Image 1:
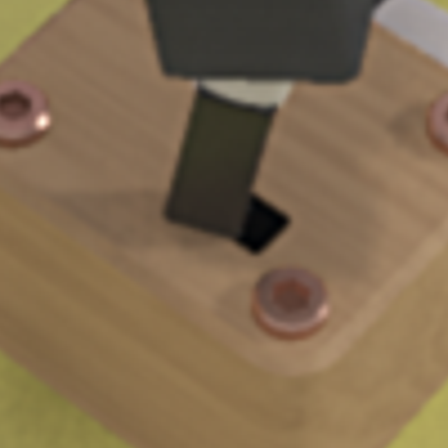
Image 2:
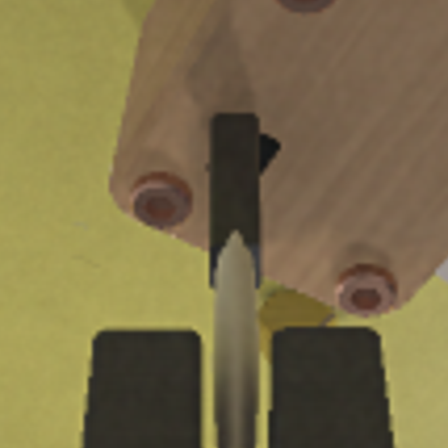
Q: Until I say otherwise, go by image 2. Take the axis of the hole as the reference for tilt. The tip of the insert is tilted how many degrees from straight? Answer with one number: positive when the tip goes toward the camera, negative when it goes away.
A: +7°
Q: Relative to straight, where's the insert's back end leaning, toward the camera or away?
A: It's leaning away from the camera.
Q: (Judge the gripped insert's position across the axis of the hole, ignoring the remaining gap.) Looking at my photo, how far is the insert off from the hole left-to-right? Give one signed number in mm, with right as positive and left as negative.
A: -1 mm
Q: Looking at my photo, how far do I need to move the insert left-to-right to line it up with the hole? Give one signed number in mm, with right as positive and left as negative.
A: +1 mm
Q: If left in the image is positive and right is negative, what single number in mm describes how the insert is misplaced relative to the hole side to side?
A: +1 mm
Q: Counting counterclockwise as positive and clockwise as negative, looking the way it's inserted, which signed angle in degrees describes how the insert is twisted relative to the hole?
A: 27°
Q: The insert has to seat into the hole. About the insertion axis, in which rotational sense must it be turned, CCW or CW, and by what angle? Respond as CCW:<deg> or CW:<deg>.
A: CW:27
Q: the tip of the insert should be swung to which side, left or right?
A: right
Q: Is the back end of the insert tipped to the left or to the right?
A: right
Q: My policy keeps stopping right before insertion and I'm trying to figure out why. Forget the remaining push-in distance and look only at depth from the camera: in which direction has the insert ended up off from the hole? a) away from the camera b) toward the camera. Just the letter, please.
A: b
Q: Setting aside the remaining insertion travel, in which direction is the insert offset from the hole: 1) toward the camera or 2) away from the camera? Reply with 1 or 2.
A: 1
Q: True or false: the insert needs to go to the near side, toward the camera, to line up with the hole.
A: False
